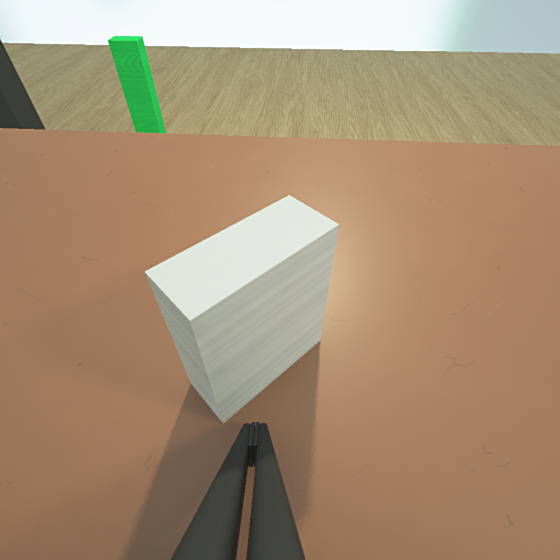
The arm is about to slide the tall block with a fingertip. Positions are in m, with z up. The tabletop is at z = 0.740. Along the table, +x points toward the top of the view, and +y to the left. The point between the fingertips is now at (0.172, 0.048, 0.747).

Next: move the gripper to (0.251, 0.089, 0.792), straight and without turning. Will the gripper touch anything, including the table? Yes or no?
Yes

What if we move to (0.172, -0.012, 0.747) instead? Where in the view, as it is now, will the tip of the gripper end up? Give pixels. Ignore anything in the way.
(388, 431)

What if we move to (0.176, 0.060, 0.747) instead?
(229, 423)

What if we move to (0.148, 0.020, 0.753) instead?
(323, 490)
